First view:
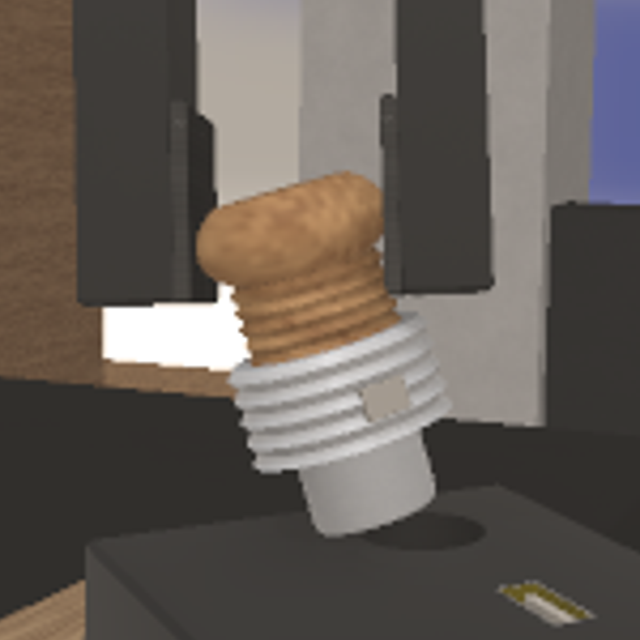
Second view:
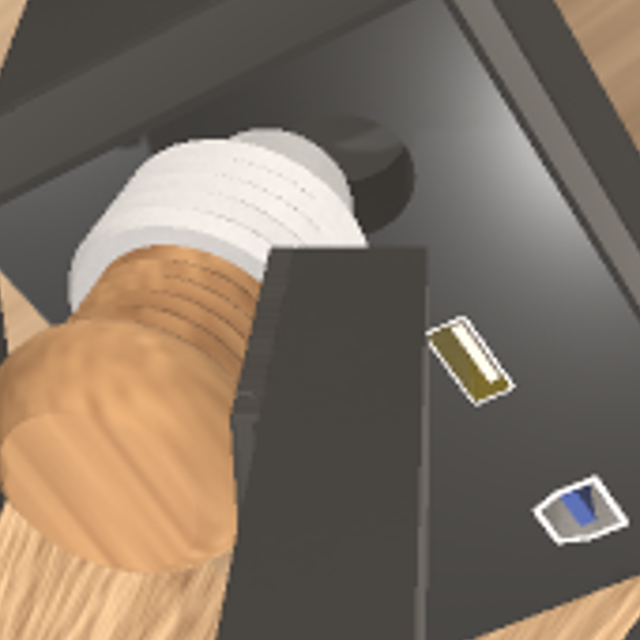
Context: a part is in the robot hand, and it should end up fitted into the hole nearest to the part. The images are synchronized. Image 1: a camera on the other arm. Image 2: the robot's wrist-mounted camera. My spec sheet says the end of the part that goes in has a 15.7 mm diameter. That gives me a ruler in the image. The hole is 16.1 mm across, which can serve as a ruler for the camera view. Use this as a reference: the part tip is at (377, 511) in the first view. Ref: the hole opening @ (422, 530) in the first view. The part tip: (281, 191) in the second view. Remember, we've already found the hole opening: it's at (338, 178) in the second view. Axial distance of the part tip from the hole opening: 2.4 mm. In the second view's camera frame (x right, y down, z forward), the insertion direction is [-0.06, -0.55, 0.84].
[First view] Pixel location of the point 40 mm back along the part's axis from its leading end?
(286, 207)

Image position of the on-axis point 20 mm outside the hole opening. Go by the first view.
(426, 375)

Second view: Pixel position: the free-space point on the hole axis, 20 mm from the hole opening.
(337, 305)

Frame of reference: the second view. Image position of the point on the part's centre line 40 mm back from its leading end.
(110, 473)

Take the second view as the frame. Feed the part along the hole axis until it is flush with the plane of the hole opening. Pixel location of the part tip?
(282, 177)

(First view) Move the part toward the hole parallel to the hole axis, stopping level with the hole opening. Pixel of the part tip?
(376, 529)

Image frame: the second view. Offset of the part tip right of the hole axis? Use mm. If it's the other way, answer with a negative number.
-5.8

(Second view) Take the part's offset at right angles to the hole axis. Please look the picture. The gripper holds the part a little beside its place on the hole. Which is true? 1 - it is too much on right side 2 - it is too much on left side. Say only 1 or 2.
2

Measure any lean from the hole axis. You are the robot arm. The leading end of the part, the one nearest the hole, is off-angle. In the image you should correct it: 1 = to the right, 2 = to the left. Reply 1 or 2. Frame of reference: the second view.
2

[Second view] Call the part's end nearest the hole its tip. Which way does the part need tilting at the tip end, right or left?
Left
